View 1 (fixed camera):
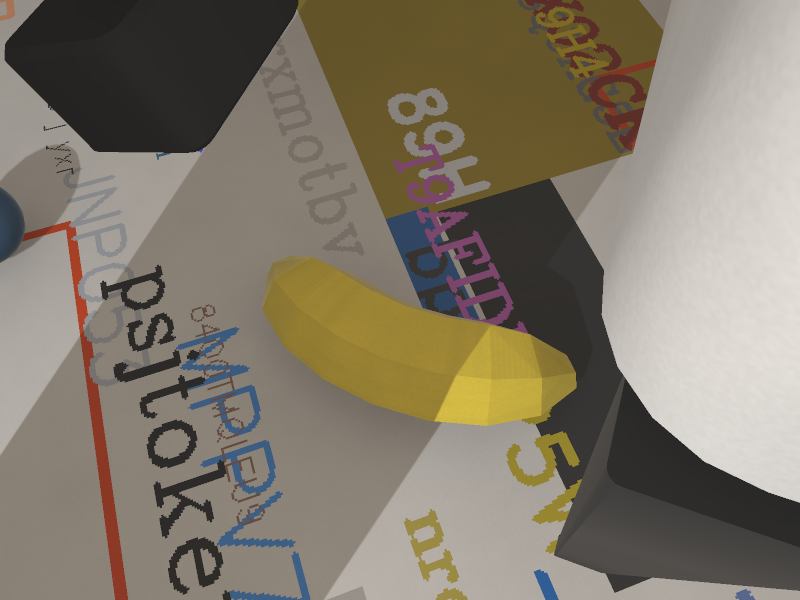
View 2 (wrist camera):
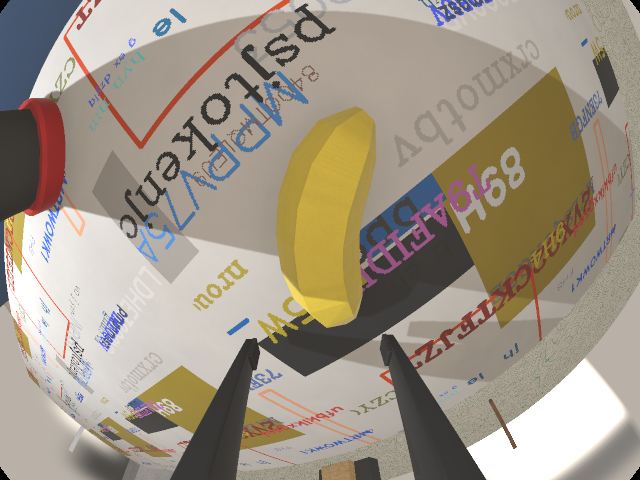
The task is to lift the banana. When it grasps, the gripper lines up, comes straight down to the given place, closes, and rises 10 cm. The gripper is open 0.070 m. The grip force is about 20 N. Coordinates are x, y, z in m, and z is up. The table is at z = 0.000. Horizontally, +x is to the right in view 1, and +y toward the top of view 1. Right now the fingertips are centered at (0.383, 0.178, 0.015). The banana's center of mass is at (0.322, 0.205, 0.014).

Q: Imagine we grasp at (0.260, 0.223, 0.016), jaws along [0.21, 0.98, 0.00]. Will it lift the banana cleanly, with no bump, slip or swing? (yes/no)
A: no
